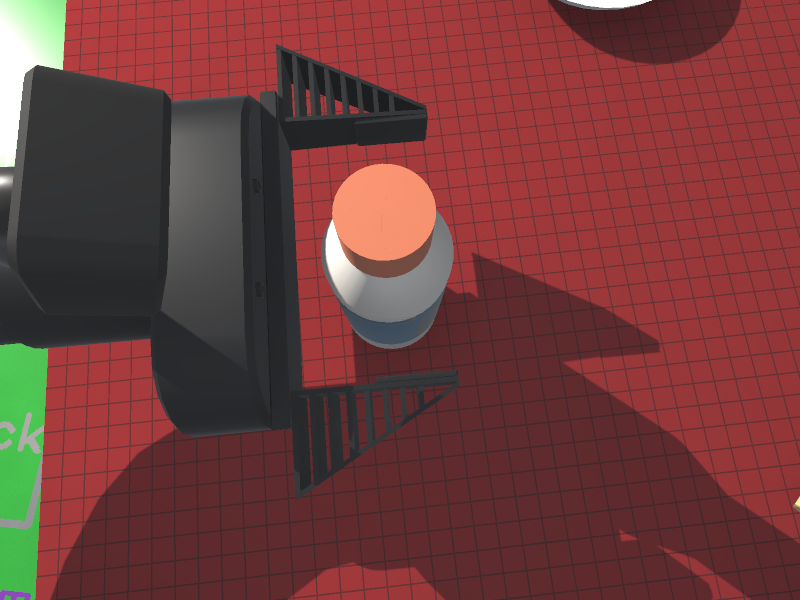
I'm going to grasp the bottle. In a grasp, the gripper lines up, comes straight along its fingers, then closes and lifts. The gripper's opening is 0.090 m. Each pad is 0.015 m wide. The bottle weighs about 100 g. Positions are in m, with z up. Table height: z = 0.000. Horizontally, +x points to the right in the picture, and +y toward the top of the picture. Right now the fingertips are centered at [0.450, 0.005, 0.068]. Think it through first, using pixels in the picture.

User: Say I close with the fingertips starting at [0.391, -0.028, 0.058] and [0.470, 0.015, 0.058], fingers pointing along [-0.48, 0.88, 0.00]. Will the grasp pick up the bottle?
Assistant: Open fingertips: [275, 340] and [491, 226]
Their height above the table: 0.058 m
Way in: clear.
The fingers overlap it by 0.018 m from their tips.
Width at the pads: 0.042 m
Once gripped, the pads press on it about 15° from head-on.
Weight: about 100 g
Center of mass: [389, 275]
The pads can hold that.
Answer: Yes.
